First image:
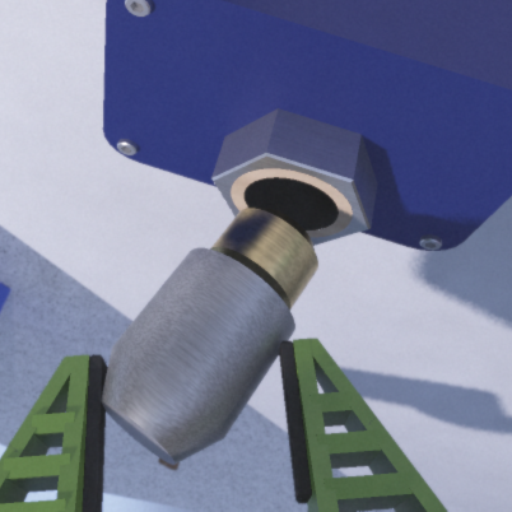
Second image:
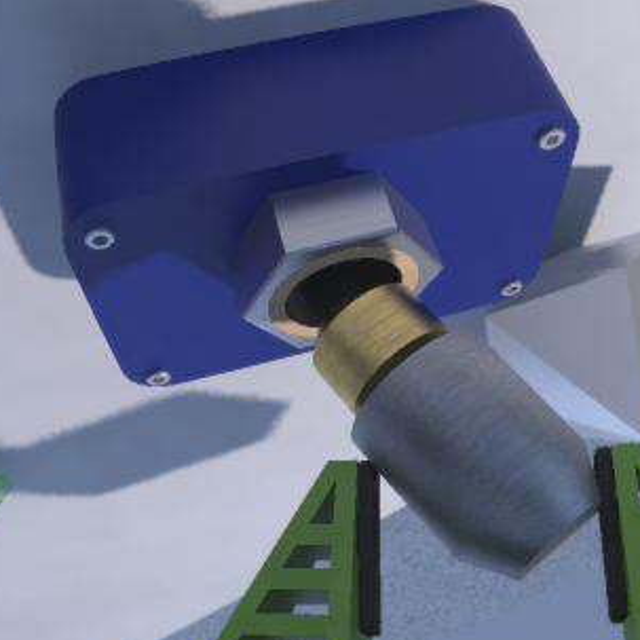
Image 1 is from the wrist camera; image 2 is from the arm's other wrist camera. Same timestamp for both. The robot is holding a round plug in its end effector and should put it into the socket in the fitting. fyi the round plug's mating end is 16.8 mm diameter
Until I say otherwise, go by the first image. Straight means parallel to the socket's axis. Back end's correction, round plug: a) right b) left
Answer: a

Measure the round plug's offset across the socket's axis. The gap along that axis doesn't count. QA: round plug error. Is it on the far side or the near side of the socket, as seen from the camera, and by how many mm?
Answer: Far side, 1.6 mm

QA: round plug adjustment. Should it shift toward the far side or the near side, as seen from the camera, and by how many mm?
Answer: Near side, 1.6 mm
